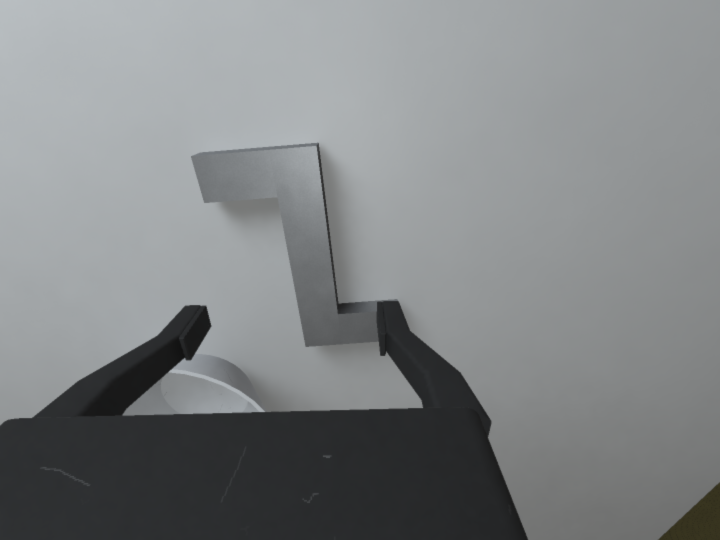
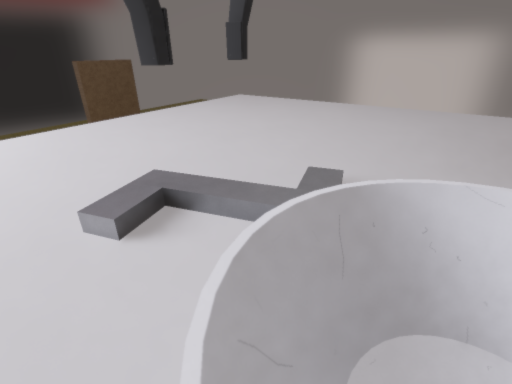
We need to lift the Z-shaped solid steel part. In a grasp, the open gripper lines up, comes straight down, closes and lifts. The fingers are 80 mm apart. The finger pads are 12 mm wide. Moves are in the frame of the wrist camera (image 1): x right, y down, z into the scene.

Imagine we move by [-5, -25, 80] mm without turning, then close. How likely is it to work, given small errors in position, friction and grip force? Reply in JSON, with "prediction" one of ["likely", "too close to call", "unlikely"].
{"prediction": "unlikely"}
